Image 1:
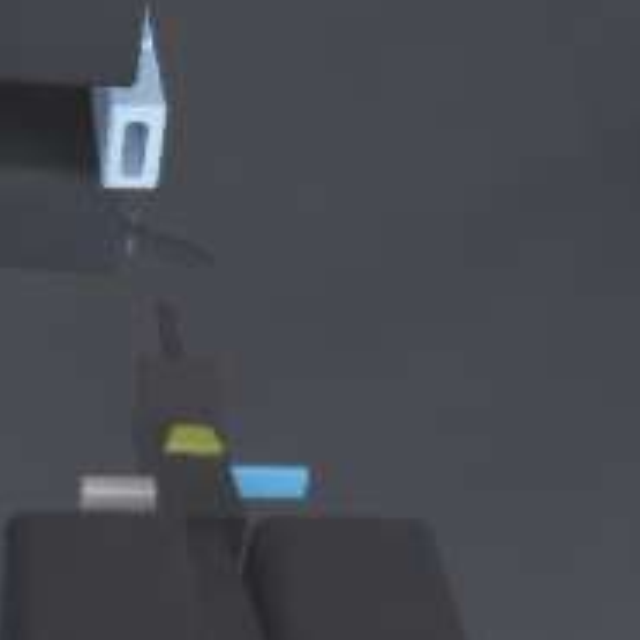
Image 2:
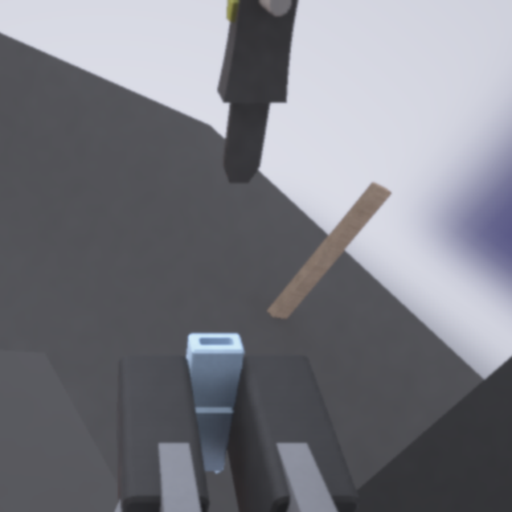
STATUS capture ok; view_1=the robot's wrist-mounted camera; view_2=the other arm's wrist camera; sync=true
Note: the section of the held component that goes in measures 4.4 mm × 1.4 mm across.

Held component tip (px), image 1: (160, 315)
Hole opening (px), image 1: (133, 150)
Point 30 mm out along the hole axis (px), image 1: (168, 366)
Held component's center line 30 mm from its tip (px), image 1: (206, 608)
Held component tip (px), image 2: (238, 182)
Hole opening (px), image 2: (216, 341)
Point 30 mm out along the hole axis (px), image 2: (246, 129)
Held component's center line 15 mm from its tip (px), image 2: (258, 44)
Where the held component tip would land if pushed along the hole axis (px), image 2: (216, 341)
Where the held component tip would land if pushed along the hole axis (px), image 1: (133, 150)
